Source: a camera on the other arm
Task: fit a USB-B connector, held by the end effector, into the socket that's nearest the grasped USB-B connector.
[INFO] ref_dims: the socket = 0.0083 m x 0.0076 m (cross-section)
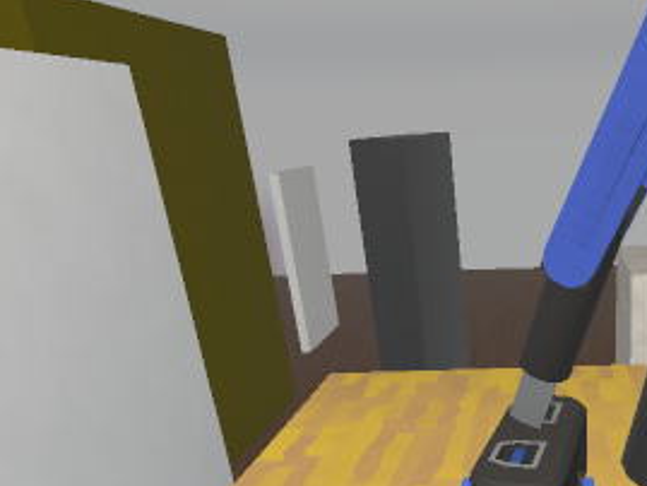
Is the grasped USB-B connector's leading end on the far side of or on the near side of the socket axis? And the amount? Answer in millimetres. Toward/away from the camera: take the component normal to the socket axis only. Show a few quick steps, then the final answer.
Leading end at (527, 414), socket at (537, 411)
Gap along the axis ≈ 1.5 mm
Pushed straight in, it lands at (527, 421)
Its miss has a component of 9.0 px to the near side
Scale that way ≈ 1.93 px/mm
Offset = 9.0 / 1.93 = 4.7 mm
So: 4.7 mm to the near side
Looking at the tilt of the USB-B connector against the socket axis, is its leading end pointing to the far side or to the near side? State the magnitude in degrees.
8 degrees to the far side
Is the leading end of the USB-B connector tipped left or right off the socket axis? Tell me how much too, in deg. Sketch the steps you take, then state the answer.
Leading end at (527, 414)
30 mm back along its center line: (571, 292)
If it were straight, that would be at (522, 279)
The difference has a component of 47.7 px right
At about 5.04 px/mm, that's 47.7 / 5.04 = 9.5 mm
Its rear end leans asin(9.5 / 30) = 18° that way, so its leading end points left
So: 18 degrees left
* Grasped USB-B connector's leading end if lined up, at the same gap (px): (536, 405)
